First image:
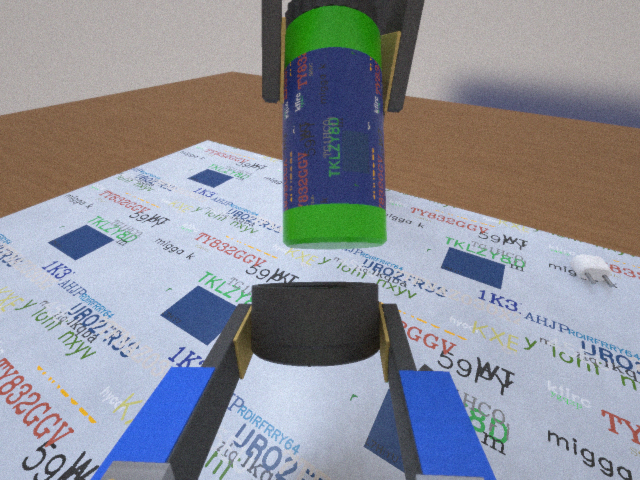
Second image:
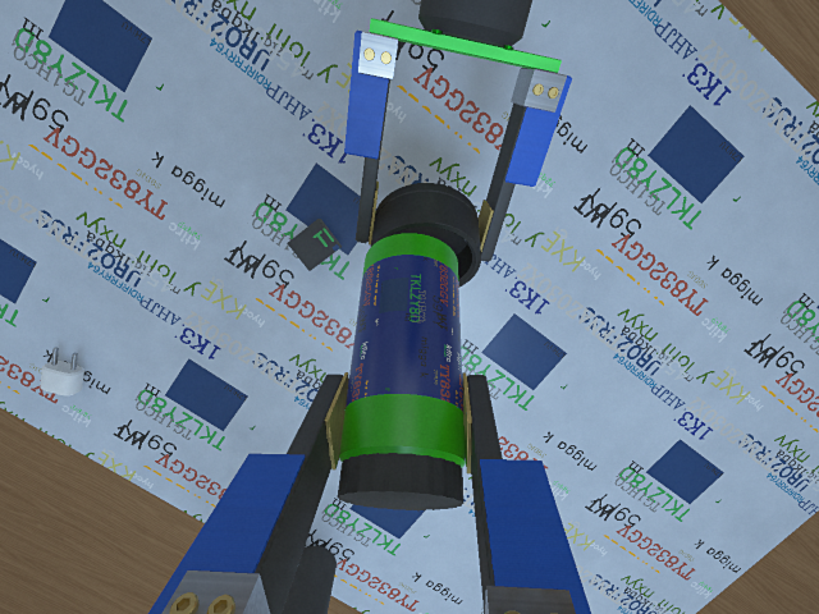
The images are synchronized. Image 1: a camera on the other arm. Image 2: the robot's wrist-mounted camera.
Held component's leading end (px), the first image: (334, 246)
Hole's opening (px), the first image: (315, 284)
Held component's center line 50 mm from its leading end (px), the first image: (332, 144)
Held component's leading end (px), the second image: (411, 263)
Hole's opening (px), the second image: (424, 263)
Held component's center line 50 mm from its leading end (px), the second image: (407, 347)
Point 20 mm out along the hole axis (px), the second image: (424, 289)
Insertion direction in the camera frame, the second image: [0.04, -0.83, 0.55]
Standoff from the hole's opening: 18.8 mm
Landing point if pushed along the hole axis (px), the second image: (412, 237)
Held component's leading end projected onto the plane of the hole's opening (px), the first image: (335, 286)

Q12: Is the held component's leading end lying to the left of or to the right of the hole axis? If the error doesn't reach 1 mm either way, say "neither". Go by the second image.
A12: Left

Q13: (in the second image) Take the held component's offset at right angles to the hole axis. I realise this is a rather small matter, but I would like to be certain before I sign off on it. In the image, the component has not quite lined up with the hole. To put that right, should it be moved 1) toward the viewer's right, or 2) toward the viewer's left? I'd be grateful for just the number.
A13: 1

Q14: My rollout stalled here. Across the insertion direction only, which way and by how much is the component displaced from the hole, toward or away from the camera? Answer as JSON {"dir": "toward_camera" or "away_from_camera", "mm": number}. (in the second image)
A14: {"dir": "toward_camera", "mm": 21.8}

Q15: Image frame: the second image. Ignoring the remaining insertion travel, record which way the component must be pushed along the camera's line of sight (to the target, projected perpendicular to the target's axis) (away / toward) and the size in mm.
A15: Away, 21.8 mm

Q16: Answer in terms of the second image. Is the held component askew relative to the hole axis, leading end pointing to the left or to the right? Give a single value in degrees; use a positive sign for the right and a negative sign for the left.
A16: 0.0

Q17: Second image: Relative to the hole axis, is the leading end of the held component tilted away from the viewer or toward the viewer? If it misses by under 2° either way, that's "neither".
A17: neither
